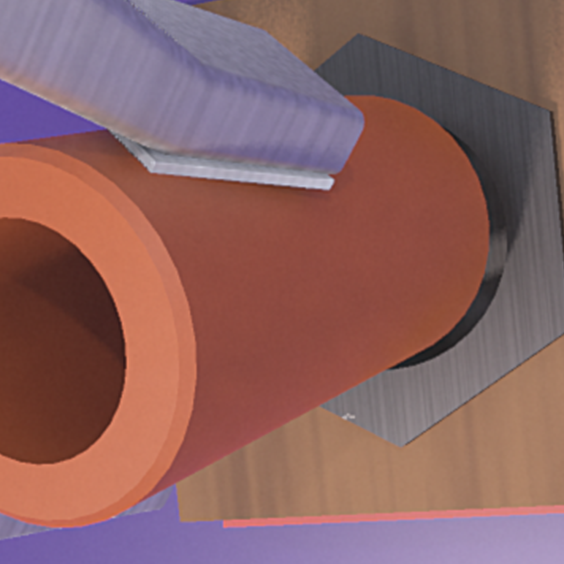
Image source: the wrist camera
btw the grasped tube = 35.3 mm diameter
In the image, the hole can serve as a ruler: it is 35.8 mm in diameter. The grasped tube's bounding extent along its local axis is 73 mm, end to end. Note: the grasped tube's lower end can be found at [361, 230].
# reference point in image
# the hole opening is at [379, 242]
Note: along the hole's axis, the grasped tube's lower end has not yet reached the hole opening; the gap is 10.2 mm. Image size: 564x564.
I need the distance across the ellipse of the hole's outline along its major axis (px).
258

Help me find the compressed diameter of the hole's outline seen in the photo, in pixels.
245

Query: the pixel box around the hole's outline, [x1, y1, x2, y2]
[260, 111, 506, 369]

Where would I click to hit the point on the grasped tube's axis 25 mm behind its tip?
[273, 260]

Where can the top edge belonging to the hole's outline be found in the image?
[379, 111]

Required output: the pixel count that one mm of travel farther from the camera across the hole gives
6.9

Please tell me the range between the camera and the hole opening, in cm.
20.4 cm

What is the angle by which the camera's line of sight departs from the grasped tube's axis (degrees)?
25.8

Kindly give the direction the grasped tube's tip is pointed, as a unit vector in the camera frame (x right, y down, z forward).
[0.48, -0.23, 0.85]

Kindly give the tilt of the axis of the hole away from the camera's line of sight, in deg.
17.5

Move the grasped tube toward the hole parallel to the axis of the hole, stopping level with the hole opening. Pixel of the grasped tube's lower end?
[384, 230]

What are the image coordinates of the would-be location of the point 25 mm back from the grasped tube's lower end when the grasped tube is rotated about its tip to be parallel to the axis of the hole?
[294, 230]

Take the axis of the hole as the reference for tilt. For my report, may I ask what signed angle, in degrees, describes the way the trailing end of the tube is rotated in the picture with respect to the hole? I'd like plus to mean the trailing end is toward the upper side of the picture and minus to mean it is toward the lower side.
-7.7°

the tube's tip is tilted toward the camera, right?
yes

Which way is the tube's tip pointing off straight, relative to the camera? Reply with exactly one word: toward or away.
toward

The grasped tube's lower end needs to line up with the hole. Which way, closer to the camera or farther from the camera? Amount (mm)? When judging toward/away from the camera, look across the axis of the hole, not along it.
1 mm farther

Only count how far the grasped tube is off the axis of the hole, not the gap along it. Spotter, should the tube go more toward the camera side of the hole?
No

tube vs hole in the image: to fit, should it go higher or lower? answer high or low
low

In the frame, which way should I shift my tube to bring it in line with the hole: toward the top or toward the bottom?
bottom
